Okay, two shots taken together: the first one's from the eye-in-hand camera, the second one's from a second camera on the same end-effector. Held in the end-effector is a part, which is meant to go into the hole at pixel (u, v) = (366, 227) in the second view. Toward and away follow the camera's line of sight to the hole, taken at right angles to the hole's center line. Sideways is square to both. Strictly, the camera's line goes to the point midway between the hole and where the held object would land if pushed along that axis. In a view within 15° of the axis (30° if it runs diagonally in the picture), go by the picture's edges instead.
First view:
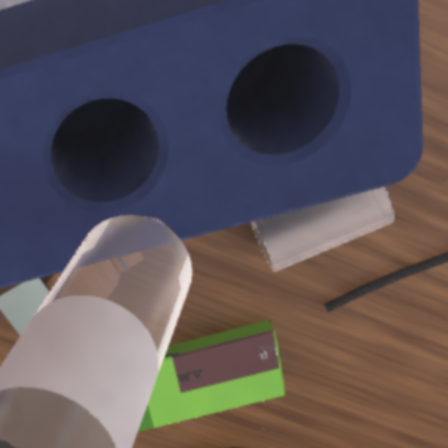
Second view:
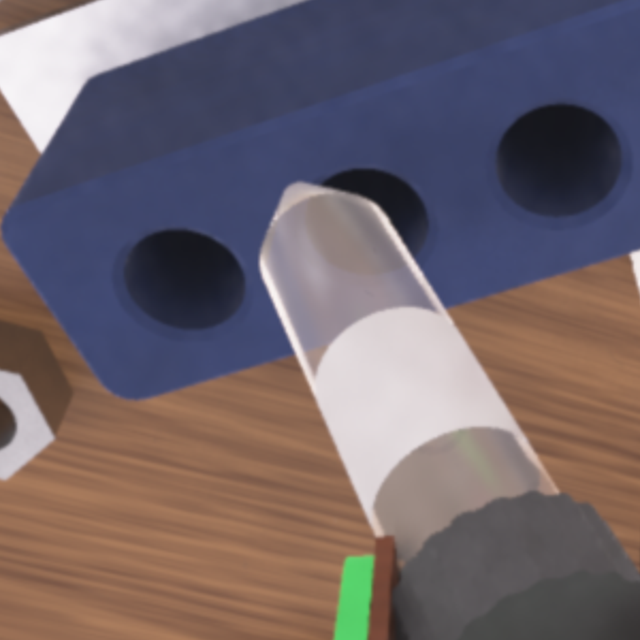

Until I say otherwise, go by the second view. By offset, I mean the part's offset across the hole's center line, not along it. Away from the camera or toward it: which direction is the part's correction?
Away from the camera.
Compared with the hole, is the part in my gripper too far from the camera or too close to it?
It's too close to the camera.
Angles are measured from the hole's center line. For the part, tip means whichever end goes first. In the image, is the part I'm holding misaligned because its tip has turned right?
No
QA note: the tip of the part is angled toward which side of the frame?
Left
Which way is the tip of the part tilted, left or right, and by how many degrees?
Left, 20 degrees
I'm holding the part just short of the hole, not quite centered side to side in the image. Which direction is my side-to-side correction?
Rightward.
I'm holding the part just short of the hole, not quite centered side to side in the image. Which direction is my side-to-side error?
Leftward.
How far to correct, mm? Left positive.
-13.5 mm
